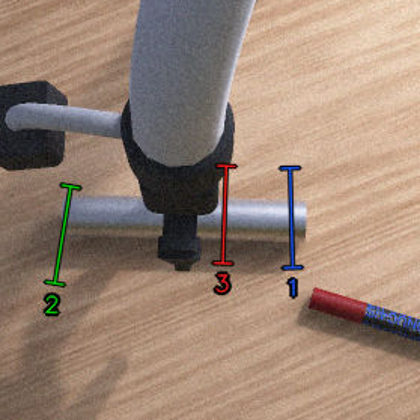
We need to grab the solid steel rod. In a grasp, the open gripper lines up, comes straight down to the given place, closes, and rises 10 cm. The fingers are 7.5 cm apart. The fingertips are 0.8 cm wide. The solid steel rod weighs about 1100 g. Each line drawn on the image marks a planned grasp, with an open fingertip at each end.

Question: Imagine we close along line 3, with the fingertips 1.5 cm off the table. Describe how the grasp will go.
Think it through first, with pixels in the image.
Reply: Open fingertips: (222, 263) and (226, 165)
Way in: clear.
The fingers overlap it by 1.7 cm from their tips.
Width at the pads: 3.2 cm
Once gripped, the pads press on it head-on.
Weight: about 1100 g
Center of mass: (184, 218), 3.0 cm horizontally from the middle of where it's gripped
That's more twist than the pads can resist.
Answer: It swings in the fingers, since they grip too far from its center of mass.
